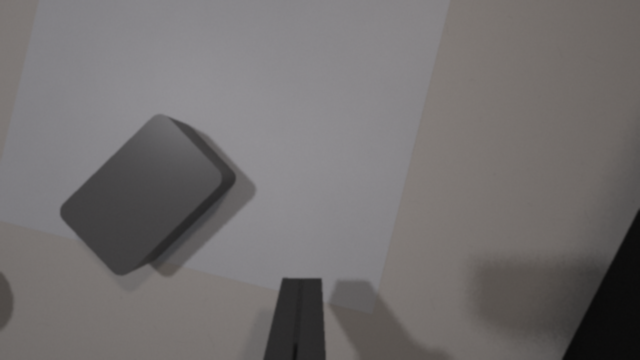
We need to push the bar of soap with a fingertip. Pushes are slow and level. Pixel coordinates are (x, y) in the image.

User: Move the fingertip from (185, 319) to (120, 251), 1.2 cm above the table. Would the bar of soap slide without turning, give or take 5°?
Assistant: No
